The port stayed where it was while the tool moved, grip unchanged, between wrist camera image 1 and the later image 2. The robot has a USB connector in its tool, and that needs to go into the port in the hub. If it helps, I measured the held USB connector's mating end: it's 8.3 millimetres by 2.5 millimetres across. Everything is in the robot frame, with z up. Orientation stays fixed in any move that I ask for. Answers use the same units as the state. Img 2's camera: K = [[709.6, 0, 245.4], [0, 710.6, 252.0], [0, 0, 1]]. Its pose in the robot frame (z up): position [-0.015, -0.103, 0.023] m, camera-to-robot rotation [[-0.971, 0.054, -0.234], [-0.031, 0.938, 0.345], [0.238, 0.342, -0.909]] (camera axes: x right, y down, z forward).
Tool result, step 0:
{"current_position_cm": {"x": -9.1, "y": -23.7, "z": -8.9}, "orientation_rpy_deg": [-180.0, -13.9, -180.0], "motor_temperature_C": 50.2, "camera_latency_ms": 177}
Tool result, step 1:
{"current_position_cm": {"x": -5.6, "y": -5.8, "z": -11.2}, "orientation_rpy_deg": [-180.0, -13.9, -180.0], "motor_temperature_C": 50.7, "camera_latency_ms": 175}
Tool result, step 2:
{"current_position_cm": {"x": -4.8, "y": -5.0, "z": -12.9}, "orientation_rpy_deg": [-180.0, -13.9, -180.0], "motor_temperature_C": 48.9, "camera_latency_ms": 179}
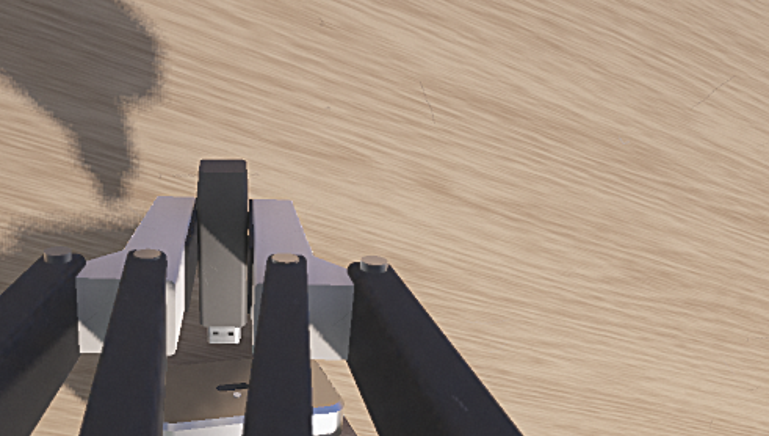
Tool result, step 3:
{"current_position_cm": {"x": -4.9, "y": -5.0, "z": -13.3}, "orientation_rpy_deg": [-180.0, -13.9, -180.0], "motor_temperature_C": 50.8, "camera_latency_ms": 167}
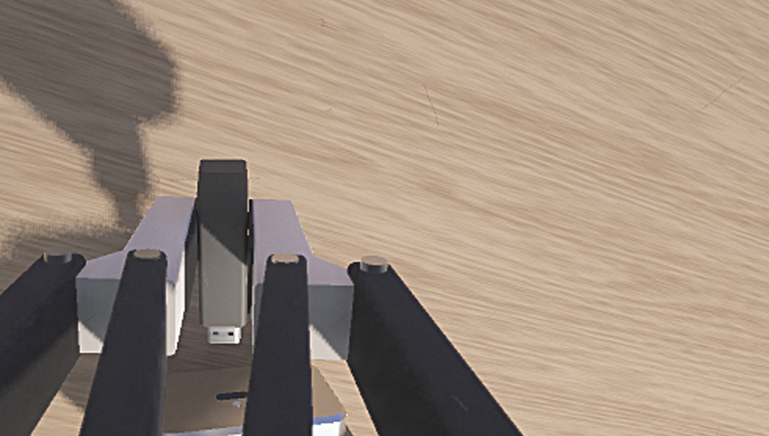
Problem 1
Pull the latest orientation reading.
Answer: [-180.0, -13.9, -180.0]

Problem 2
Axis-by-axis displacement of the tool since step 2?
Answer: {"x": -0.1, "y": 0.0, "z": -0.4}

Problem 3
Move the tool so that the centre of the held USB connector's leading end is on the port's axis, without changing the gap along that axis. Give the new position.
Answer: {"x": -5.2, "y": -5.0, "z": -13.2}
